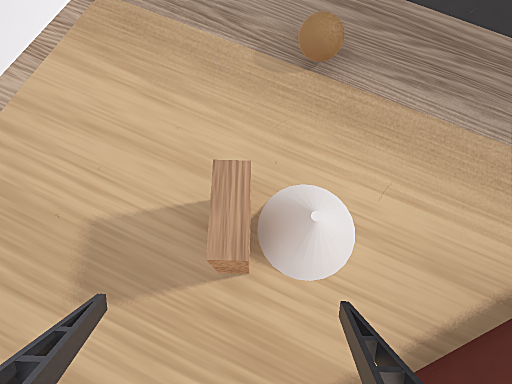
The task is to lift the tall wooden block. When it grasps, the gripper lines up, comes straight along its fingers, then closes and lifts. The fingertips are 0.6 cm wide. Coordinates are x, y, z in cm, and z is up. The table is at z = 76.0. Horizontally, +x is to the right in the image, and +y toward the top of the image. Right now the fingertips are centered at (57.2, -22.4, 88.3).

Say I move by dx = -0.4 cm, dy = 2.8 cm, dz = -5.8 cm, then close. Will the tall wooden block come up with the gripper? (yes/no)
yes

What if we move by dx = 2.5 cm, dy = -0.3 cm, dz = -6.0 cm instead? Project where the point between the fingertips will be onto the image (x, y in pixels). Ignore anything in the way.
(281, 312)

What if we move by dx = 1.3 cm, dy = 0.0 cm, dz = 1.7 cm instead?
(262, 305)

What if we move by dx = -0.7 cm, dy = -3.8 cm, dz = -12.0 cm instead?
(225, 366)

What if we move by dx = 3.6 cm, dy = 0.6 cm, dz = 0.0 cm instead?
(323, 286)

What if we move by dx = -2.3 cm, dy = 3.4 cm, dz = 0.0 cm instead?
(165, 211)

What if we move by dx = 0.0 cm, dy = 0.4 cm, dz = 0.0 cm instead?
(223, 293)

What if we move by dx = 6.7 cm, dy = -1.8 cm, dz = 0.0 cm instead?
(423, 363)
